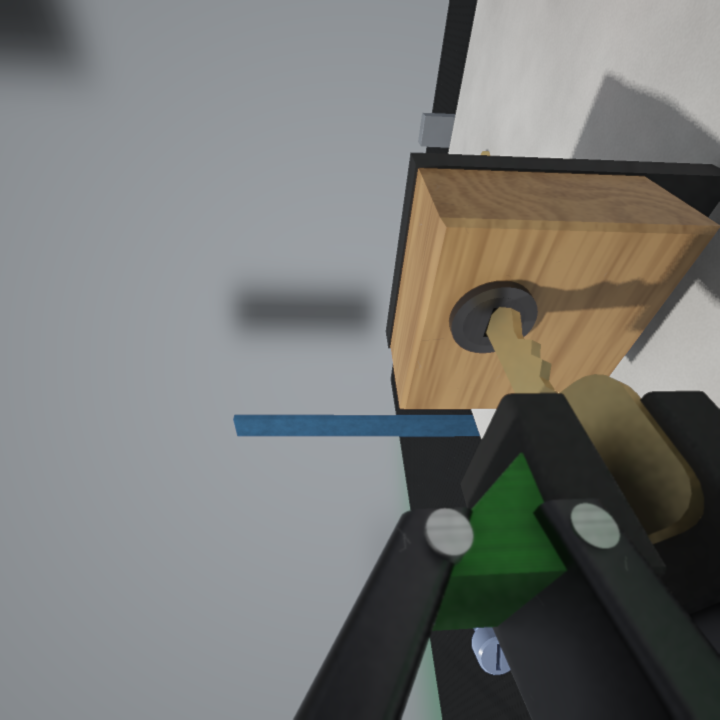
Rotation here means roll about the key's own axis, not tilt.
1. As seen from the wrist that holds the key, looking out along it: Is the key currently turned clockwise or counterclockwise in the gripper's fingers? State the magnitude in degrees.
27 degrees clockwise
